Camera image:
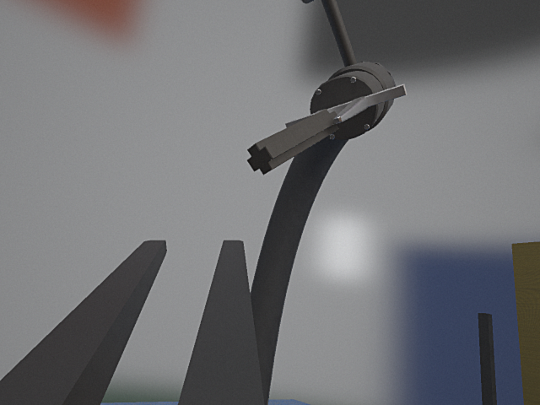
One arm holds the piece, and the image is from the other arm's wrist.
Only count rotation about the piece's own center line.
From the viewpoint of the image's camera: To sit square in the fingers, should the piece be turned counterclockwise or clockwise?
Clockwise
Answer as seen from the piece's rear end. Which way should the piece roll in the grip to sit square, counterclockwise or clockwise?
Counterclockwise
